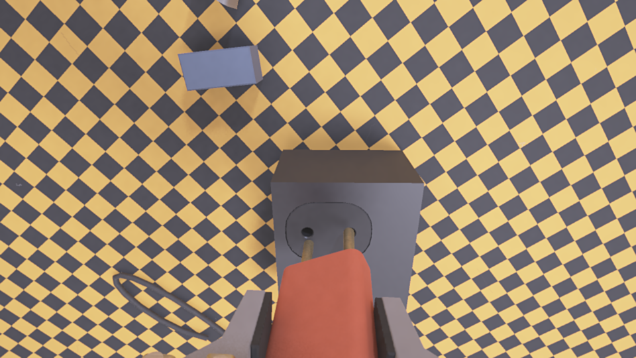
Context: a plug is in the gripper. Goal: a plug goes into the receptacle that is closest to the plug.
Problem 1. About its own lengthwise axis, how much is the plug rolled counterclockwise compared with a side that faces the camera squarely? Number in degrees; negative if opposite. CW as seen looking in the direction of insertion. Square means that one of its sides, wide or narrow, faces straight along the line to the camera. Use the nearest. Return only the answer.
26

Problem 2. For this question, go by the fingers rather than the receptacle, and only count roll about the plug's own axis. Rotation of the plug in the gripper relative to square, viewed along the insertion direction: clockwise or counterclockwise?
Counterclockwise

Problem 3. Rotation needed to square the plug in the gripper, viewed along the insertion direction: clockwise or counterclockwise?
Clockwise

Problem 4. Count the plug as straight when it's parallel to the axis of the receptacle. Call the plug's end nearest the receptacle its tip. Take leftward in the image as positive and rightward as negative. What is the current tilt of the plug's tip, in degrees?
-3°

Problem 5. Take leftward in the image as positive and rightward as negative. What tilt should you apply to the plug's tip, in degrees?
3°

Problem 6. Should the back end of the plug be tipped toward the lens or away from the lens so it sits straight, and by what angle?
Toward the lens, 7°

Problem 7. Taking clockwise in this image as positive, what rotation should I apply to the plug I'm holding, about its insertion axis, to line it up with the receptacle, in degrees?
+24°

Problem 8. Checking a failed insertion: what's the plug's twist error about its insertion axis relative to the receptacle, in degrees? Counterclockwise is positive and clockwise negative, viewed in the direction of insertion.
24°

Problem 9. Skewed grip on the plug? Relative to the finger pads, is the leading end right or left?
right
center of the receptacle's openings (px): (328, 232)
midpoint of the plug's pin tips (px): (328, 236)
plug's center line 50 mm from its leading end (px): (321, 347)
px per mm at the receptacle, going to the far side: 1.9
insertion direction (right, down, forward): [0.01, -0.40, 0.92]
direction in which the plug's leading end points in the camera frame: [0.06, -0.50, 0.86]
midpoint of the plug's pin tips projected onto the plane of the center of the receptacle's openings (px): (328, 233)
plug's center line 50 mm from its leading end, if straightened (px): (329, 334)
